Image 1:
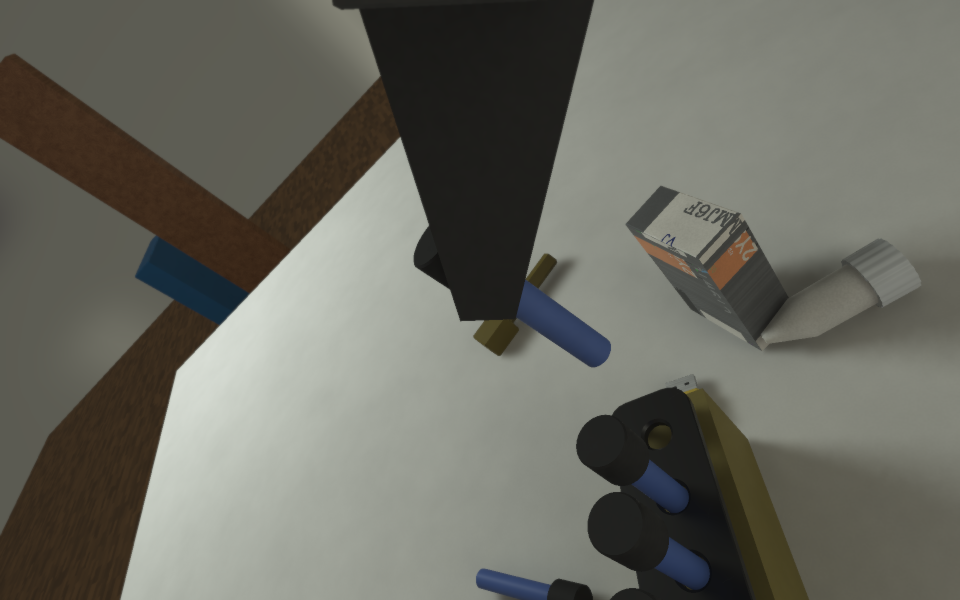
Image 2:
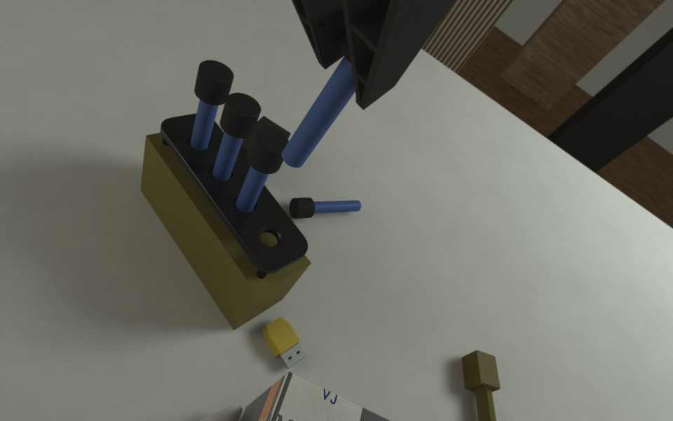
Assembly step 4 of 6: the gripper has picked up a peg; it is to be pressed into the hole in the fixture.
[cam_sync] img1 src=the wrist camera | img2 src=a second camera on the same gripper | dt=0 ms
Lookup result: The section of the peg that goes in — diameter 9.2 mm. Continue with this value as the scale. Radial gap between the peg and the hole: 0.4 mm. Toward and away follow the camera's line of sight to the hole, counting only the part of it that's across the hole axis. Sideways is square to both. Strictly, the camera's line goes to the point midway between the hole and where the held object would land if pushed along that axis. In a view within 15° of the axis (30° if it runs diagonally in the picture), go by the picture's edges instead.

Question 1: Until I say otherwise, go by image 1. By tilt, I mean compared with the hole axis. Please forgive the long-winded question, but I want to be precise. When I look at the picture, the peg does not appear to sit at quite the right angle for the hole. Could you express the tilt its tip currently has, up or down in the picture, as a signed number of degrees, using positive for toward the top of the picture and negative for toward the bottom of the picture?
+6°

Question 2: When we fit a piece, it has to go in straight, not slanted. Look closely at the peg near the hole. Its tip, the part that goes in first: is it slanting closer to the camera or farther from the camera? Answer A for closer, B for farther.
A

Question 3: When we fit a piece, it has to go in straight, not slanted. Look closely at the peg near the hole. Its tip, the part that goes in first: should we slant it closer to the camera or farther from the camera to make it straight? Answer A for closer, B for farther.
B

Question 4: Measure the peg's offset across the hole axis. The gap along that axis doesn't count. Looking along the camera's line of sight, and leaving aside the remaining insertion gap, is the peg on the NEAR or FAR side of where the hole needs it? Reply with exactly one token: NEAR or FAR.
NEAR
